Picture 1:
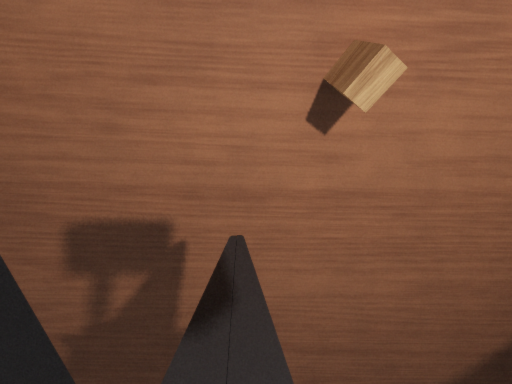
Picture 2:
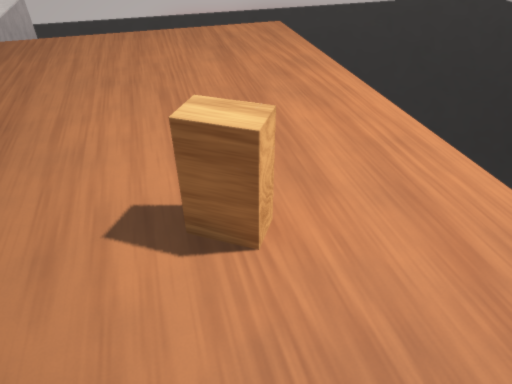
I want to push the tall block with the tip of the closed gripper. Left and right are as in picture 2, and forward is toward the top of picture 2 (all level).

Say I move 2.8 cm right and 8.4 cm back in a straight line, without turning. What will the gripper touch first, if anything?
Nothing
